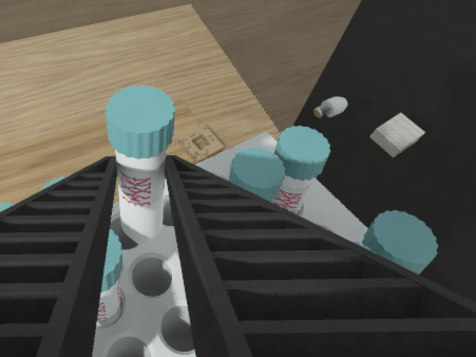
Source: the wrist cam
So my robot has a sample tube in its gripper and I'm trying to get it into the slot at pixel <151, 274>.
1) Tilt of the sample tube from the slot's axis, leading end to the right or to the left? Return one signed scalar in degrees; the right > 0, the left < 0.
0

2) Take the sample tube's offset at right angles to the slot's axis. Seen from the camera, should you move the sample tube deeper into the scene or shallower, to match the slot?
Shallower

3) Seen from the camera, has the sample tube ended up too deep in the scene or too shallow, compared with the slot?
Too deep
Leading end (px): [142, 240]
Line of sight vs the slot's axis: 25 degrees
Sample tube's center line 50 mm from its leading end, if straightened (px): [141, 167]
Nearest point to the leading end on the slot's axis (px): [152, 260]
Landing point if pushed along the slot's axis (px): [142, 255]
